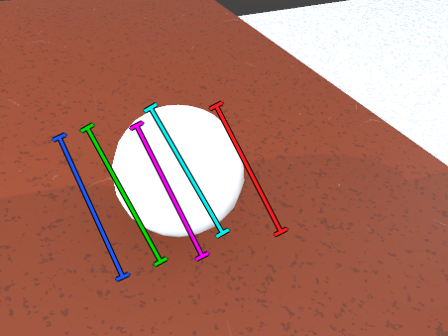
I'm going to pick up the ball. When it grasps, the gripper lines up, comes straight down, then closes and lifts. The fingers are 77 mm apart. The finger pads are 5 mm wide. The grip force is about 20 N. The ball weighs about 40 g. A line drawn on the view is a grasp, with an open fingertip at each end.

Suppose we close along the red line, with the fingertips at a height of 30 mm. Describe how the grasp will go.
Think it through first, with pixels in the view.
Open fingertips: (216, 105) and (280, 231)
Way in: clear.
The fingers overlap it by 6 mm from their tips.
They only catch its edge, so the first finger pushes it aside.
Answer: A finger catches its edge, and pushes it aside.
